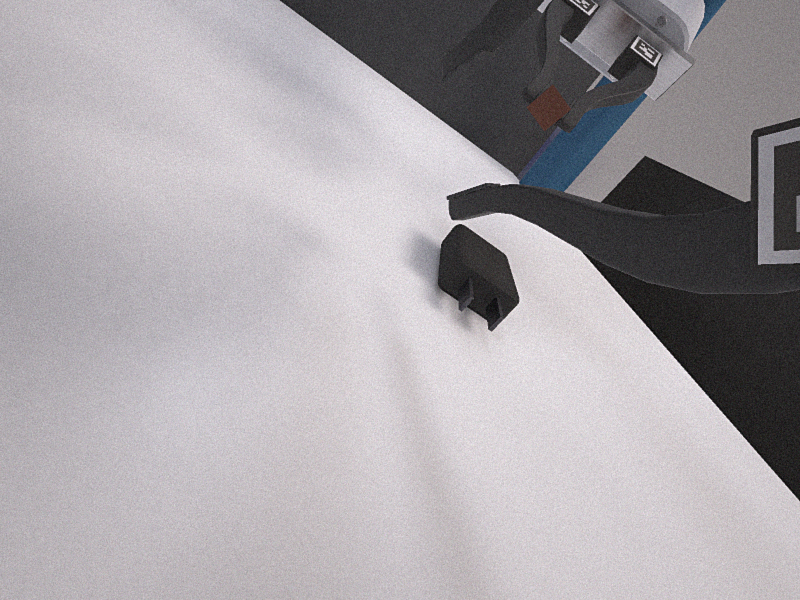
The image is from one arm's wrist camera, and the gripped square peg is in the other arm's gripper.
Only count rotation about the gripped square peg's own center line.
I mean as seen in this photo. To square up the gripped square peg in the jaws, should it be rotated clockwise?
No

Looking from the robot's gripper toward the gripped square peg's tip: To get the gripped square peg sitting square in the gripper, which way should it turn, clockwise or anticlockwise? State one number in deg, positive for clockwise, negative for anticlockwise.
14

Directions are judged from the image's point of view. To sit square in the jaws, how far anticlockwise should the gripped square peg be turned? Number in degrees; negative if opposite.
14

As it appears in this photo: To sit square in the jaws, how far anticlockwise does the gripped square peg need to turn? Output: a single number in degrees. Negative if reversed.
14
